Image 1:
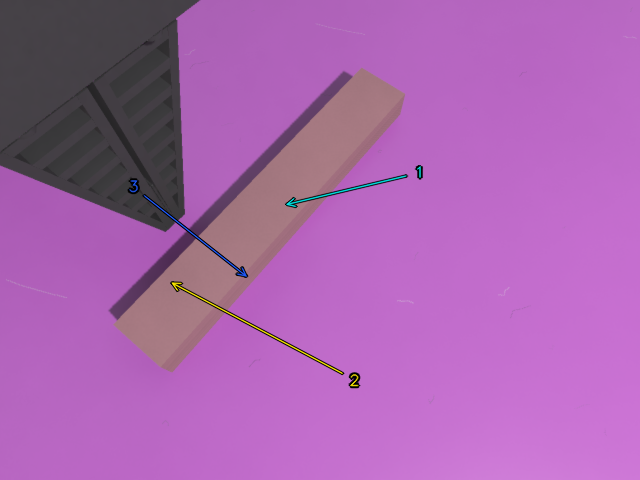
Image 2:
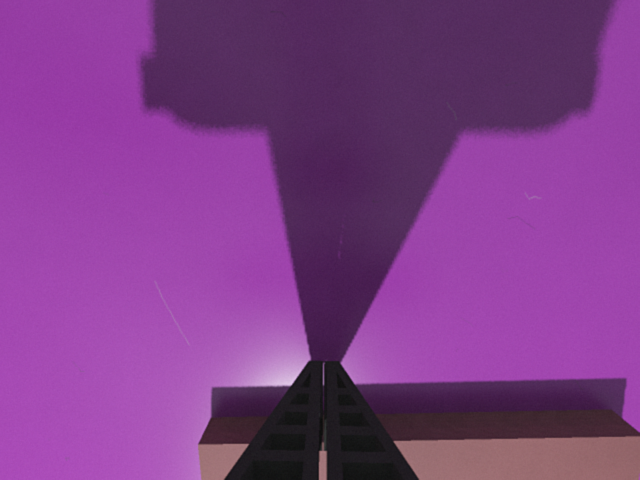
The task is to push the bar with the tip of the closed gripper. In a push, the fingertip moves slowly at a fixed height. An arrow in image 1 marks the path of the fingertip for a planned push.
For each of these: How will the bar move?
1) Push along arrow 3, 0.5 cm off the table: It slides, and turns counterclockwise by about 20° (seen from above).
